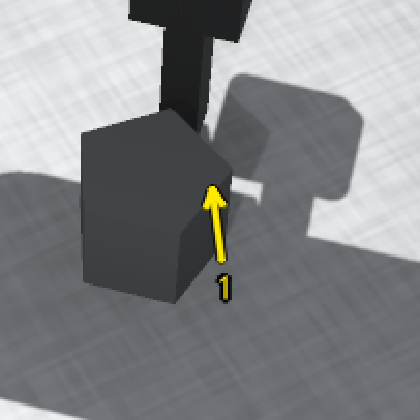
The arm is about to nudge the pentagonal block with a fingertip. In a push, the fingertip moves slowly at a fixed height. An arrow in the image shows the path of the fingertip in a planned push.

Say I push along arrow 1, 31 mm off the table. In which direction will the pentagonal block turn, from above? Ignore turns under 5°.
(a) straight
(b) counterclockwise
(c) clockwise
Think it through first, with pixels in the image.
The push goes from [221, 259] to [212, 189].
In the image, it goes mostly up.
The center of mass is at [147, 207]. Projected to the push's height, it's at [148, 183].
The push's line passes right of the center of mass.
Pushing up, right of the center of mass, turns it counterclockwise.
Answer: b
